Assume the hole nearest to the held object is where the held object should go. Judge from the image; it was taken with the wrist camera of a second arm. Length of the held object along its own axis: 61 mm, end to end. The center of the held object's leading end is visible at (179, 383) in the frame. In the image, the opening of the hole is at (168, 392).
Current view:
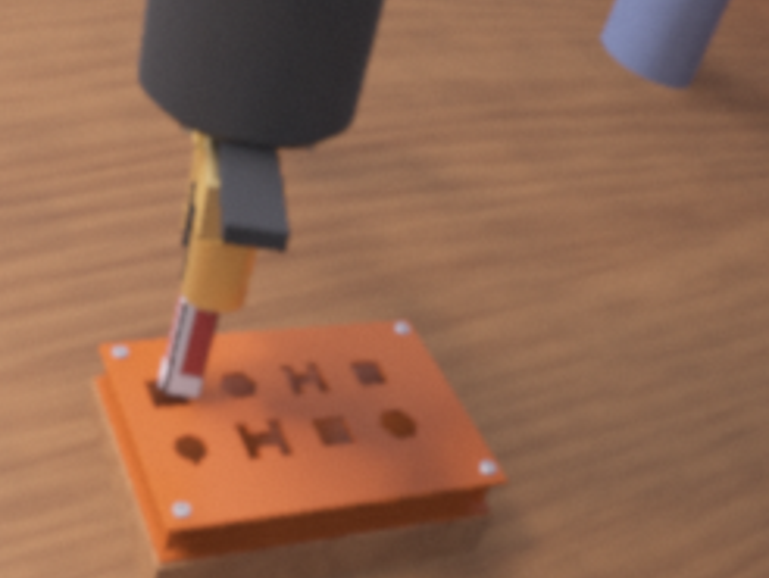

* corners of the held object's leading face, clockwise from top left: (161, 370), (197, 377), (198, 397), (161, 390)
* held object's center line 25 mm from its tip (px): (197, 314)
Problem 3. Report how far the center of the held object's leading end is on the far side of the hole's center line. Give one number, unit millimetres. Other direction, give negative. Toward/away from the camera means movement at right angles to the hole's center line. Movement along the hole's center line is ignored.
1.5
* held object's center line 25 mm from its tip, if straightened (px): (192, 323)
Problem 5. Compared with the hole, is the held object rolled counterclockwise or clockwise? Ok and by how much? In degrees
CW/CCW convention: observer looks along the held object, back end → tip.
Unclear from this view: somewhere between 40° clockwise and 10° clockwise. I'd look again from closer, or from another side.
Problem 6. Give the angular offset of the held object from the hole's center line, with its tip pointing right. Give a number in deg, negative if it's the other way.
-2
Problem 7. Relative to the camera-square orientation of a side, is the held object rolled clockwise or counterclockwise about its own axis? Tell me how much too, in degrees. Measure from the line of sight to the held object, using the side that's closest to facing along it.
Unclear from this view: somewhere between 14° clockwise and 15° counterclockwise. I'd look again from closer, or from another side.
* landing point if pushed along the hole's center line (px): (178, 391)
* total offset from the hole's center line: 3.4 mm
